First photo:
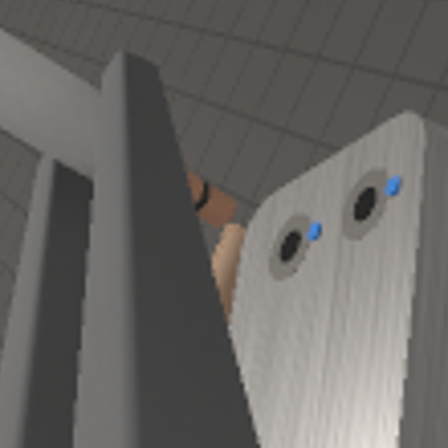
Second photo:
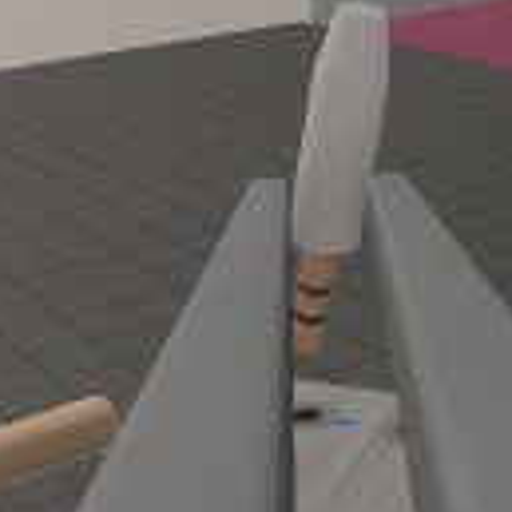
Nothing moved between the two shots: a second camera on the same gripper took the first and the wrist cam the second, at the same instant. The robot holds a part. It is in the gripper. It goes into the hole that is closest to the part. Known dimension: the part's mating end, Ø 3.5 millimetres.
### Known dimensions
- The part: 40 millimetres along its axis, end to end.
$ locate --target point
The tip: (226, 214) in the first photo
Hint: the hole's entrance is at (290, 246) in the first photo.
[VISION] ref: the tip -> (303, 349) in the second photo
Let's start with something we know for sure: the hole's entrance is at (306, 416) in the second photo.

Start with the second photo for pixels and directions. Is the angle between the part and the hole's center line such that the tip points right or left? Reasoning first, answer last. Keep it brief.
Tip at (303, 349)
30 mm back along its center line: (347, 100)
If it were straight, that would be at (292, 88)
The difference has a component of 54.1 px right
At about 9.55 px/mm, that's 54.1 / 9.55 = 5.7 mm
Its rear end leans asin(5.7 / 30) = 11° that way, so its tip points left
So: left
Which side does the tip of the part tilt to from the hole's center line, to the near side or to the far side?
far side
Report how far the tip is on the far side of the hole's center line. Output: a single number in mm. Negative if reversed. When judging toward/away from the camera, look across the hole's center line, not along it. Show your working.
The second photo: tip at (303, 349), hole at (306, 416)
The first photo: tip at (226, 214), hole at (290, 246)
Let g be the gap along the axis, d the offset away from the second photo's camera, and s the offset to the right in the second photo
s ≈ 0.0 mm
In the second photo it looks 7.5 mm out along the axis: 0.89 g + 0.45 d = 7.5
In the first photo it looks -0.4 mm across the axis (down is positive): -0.57 d - 0.82 s = -0.4
Solving: g = 8.1 mm, d = 0.7 mm
So: +0.7
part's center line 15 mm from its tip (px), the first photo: (120, 150)
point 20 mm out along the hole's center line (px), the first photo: (129, 174)
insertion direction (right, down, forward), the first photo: [0.86, 0.41, 0.30]
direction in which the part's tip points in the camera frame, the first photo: [0.75, 0.46, 0.48]
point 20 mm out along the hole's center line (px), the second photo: (299, 251)
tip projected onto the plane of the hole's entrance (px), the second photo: (306, 413)
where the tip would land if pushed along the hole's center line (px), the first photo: (289, 242)
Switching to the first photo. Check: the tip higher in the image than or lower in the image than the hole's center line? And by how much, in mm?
0.4 mm higher
